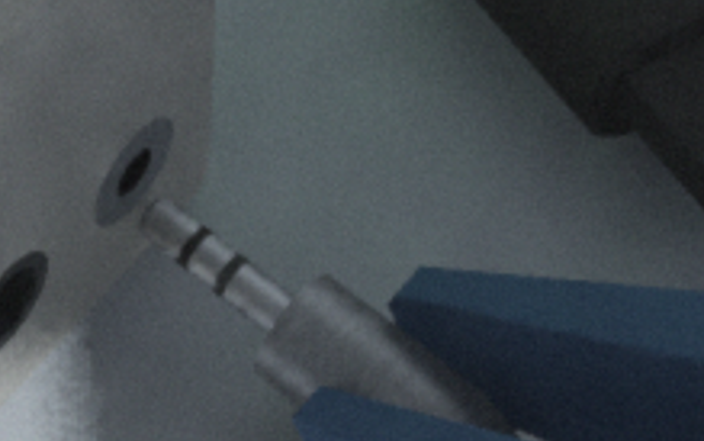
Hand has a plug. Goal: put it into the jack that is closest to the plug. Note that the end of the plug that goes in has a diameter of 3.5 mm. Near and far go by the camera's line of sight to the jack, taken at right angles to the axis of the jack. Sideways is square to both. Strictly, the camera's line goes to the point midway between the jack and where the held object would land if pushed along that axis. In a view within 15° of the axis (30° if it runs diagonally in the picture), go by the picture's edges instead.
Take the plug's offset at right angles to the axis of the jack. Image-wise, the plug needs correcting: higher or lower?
Higher
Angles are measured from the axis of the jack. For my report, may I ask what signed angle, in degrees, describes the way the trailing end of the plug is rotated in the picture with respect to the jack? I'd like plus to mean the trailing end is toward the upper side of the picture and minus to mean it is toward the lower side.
-4°
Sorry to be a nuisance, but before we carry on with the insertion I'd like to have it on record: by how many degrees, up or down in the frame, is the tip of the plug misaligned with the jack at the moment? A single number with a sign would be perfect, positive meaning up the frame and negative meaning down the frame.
+4°
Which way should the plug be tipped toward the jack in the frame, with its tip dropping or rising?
dropping
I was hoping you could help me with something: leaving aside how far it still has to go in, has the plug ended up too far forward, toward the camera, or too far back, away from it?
back
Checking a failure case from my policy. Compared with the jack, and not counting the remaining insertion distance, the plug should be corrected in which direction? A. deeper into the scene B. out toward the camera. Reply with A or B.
B
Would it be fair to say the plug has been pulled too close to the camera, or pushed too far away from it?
pushed
